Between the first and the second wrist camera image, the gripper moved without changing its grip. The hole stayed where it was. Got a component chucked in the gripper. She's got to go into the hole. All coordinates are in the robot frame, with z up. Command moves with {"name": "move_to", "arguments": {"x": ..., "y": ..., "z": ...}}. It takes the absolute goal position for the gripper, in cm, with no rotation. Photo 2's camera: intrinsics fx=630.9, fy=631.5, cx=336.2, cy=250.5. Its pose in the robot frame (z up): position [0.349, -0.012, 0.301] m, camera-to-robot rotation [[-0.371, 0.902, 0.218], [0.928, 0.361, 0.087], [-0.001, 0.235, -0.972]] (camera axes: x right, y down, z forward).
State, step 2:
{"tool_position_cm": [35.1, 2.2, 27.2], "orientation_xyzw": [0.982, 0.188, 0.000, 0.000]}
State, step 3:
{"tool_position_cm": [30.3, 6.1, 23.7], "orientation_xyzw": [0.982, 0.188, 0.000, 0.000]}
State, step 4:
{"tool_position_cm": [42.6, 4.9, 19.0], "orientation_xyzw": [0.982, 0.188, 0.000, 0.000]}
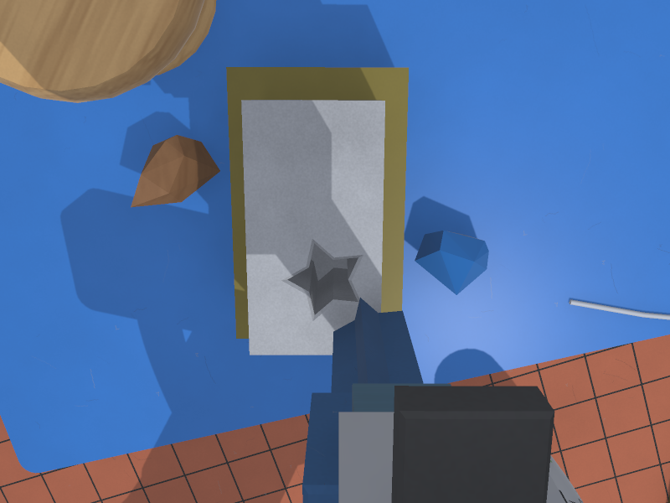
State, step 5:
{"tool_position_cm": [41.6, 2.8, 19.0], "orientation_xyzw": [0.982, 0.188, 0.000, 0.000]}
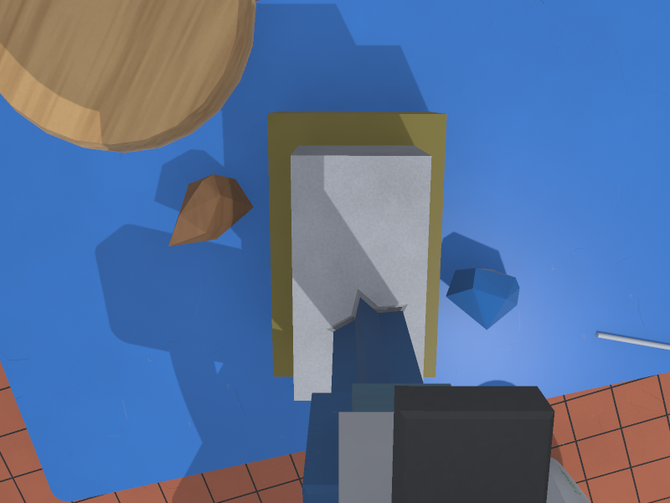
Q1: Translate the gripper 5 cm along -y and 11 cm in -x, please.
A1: {"name": "move_to", "arguments": {"x": 30.6, "y": -2.2, "z": 19.0}}
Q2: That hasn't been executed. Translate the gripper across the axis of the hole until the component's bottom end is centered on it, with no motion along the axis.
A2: {"name": "move_to", "arguments": {"x": 41.6, "y": 2.8, "z": 19.0}}
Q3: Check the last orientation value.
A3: [0.982, 0.188, 0.000, 0.000]
